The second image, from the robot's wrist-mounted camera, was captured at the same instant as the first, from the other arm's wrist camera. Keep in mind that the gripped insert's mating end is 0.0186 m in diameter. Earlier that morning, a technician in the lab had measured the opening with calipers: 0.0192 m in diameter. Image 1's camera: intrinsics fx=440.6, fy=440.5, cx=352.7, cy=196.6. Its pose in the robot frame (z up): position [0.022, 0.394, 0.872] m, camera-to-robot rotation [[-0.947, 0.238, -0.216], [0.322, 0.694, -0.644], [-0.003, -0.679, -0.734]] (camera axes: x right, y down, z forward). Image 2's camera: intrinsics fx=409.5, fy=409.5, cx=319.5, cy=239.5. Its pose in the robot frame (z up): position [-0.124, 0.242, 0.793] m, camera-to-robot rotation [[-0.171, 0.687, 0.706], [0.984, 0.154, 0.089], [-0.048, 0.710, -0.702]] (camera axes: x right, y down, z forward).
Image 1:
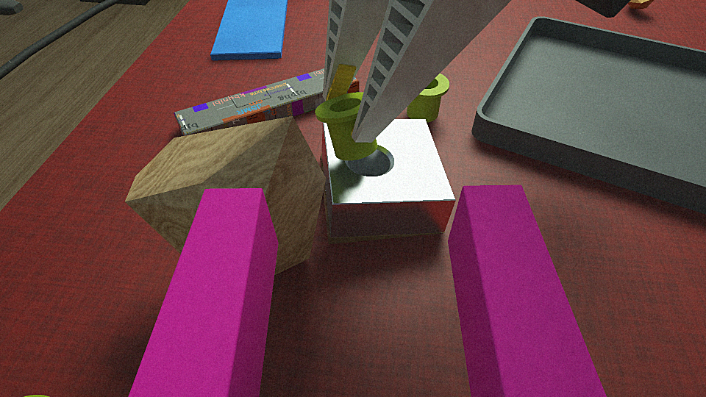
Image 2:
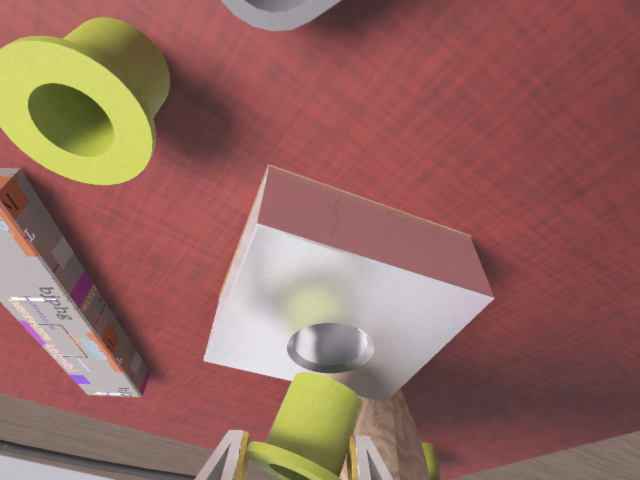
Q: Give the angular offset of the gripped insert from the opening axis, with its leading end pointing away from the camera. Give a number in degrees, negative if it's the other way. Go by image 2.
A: -8
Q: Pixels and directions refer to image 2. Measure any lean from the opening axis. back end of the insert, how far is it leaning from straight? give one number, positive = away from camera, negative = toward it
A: +8°
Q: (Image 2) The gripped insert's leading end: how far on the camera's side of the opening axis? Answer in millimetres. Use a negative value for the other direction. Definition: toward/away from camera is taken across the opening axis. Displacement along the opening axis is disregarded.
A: -7
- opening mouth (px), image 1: (369, 159)
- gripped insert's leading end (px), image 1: (356, 149)
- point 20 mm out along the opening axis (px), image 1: (374, 122)
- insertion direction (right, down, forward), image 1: [-0.08, 0.68, 0.73]
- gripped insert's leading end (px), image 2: (327, 391)
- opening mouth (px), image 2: (330, 349)
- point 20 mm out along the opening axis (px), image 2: (330, 427)
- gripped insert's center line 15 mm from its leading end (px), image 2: (304, 451)
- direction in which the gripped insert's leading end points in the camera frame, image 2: [0.36, -0.71, 0.60]
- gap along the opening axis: 8 mm
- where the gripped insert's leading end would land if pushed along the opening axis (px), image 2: (327, 365)
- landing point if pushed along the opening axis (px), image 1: (354, 162)
